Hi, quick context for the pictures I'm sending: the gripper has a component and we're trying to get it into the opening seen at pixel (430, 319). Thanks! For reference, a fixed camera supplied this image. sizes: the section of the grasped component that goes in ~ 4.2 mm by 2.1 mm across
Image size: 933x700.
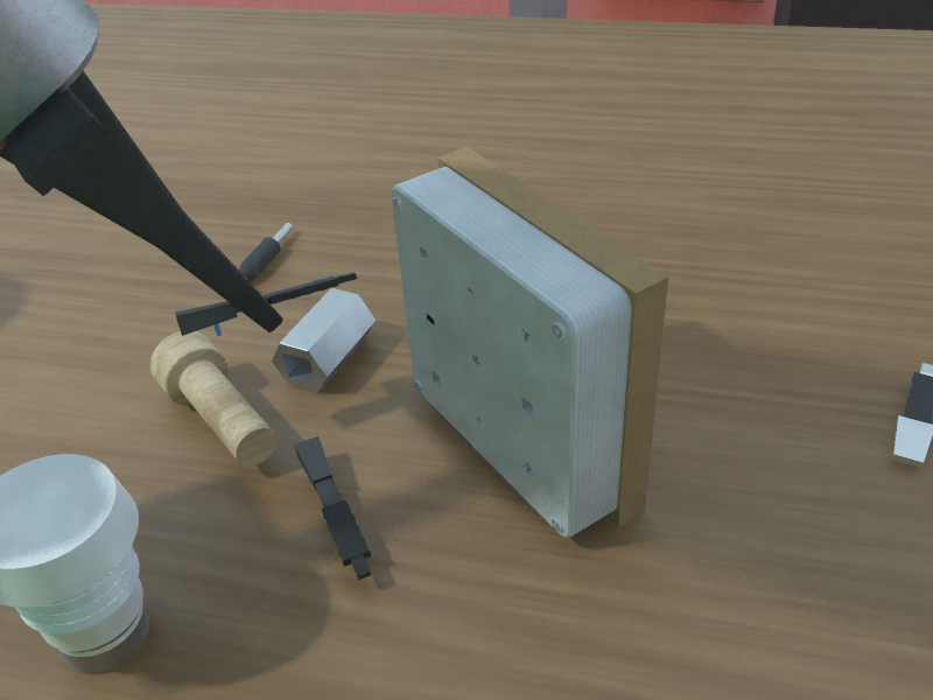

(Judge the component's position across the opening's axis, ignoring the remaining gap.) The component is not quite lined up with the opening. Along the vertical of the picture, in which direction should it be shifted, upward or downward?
Downward
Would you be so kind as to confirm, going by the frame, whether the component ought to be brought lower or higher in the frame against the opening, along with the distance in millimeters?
Lower, 24.3 mm
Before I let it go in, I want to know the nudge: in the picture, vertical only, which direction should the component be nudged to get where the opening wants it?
Down
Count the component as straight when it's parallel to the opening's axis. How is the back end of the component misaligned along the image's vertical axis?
Tilted up
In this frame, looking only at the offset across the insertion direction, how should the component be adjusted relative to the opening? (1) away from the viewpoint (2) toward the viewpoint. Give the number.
2
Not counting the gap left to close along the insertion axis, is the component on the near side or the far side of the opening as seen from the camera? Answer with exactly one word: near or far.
far
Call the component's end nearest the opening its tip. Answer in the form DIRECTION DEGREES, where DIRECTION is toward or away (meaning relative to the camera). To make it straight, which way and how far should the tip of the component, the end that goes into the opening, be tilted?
away 8.7
